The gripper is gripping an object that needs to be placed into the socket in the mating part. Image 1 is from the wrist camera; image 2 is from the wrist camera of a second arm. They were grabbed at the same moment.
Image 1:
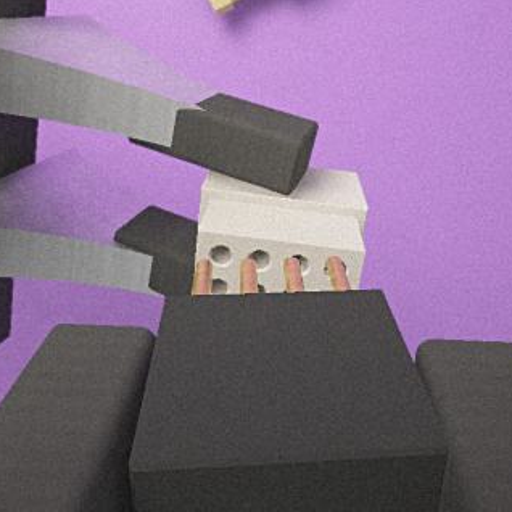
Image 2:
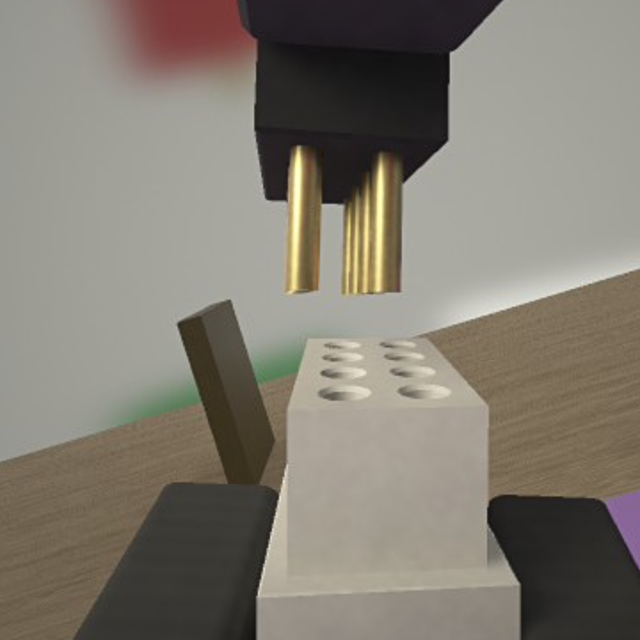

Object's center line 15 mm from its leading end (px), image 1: (279, 387)
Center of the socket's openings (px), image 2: (375, 364)

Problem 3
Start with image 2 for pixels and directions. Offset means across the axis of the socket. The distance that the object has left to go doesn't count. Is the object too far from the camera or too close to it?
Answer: Too close to the camera, by 1.1 mm.

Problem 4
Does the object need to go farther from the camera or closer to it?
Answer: Farther from the camera, by 1.1 mm.
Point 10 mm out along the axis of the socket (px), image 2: (376, 235)

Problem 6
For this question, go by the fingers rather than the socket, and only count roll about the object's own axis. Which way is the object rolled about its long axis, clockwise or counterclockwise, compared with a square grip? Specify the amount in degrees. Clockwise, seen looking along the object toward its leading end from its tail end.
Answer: 0.1° clockwise

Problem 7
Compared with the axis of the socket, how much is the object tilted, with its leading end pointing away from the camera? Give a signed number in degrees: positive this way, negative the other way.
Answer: -6.6

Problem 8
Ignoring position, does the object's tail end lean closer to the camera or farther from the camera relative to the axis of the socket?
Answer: Farther

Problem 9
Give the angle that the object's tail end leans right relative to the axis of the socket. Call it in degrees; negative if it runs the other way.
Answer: 1.2
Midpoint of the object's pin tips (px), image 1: (269, 283)
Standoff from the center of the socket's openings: 5.7 mm
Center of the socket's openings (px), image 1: (276, 280)
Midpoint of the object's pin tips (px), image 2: (332, 292)

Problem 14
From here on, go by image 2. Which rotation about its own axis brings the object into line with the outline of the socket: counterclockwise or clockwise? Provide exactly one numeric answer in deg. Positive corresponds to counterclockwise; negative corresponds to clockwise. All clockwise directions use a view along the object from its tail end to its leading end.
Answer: -5.9

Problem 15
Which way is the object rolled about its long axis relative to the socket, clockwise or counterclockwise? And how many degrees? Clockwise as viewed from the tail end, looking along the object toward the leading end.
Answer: 5.9° counterclockwise
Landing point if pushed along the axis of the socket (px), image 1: (271, 257)
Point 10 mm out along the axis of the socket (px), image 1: (272, 332)
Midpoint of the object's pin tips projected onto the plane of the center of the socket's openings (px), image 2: (332, 367)
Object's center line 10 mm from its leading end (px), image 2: (335, 162)

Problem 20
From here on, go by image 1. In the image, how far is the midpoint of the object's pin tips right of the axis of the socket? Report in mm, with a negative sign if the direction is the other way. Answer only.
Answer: -0.8

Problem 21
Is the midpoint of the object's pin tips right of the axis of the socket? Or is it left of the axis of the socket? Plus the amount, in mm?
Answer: 0.8 mm left
